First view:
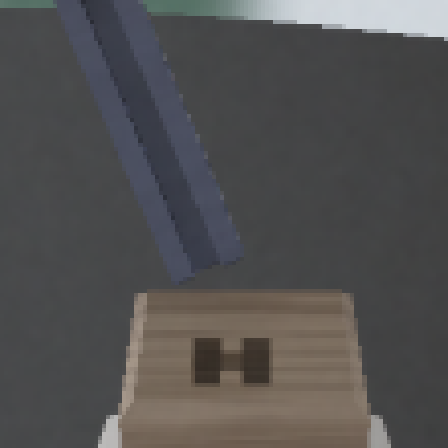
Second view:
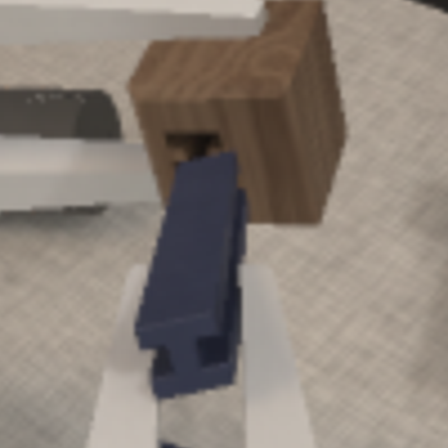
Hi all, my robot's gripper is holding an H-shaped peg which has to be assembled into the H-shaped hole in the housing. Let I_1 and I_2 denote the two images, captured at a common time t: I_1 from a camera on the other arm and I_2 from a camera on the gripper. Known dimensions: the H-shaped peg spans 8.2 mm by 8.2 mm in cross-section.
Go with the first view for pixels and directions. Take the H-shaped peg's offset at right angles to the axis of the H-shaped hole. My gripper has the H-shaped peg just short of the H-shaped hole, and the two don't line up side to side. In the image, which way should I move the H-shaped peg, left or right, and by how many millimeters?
Right, 2.4 mm

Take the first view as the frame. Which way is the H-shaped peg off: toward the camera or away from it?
Away from the camera, 5.8 mm.

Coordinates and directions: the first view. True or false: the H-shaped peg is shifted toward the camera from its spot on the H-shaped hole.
False

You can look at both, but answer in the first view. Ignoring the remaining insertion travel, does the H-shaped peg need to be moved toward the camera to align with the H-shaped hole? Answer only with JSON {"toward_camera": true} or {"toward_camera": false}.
{"toward_camera": true}

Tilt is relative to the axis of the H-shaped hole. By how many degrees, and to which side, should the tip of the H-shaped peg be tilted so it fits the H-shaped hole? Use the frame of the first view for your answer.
21.0° to the left

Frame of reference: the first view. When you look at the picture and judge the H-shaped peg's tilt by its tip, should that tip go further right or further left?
The tip should go further left.

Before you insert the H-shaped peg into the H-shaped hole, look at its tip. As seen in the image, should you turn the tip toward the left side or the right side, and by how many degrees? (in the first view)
The left side, 21.0 degrees

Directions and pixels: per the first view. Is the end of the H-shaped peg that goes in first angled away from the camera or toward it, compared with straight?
toward
